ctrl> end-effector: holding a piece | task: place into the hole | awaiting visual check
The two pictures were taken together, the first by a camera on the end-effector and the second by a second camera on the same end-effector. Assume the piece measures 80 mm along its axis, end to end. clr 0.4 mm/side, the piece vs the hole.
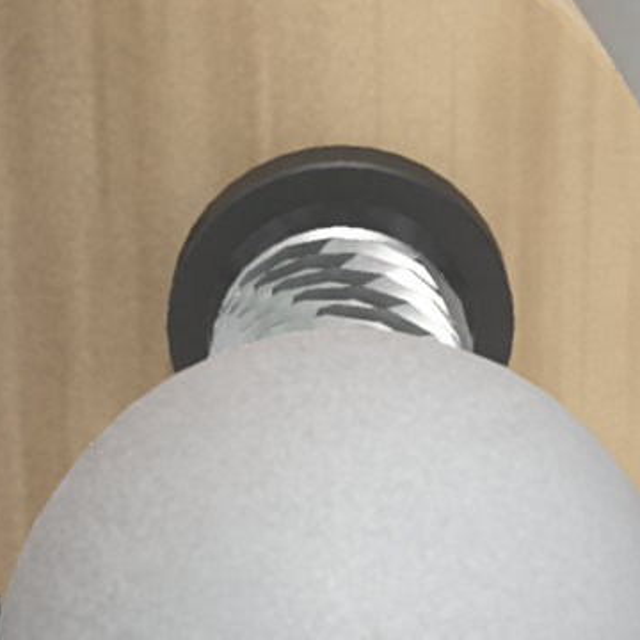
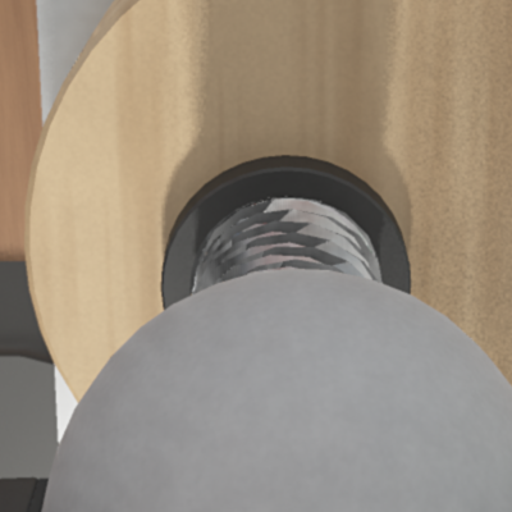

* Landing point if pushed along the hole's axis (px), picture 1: (340, 340)
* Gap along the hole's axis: 0 mm
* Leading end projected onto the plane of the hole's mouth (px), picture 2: (287, 279)
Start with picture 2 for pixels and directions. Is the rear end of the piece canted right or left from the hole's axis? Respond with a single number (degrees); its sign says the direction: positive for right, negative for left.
0.3
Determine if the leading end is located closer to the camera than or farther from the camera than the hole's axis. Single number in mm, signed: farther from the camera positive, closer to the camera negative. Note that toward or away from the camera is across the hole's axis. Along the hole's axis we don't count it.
-1
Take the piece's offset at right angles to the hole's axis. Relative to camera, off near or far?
Near
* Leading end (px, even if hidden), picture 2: (287, 279)
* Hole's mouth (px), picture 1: (341, 328)
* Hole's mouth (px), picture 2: (286, 287)
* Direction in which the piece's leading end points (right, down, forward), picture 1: [-0.02, -0.21, 0.98]
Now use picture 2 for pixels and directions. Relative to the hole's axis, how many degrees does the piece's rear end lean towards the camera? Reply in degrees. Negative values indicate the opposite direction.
-0.2
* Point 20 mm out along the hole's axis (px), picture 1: (344, 423)
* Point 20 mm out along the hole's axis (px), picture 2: (289, 356)
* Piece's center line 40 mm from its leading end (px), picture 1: (344, 561)
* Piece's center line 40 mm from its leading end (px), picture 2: (295, 437)
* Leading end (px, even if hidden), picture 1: (340, 341)
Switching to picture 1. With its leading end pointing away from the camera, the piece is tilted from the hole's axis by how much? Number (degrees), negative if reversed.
0.2
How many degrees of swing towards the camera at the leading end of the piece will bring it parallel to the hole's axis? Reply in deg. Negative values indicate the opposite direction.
0.2
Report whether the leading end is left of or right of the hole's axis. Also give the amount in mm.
0 mm
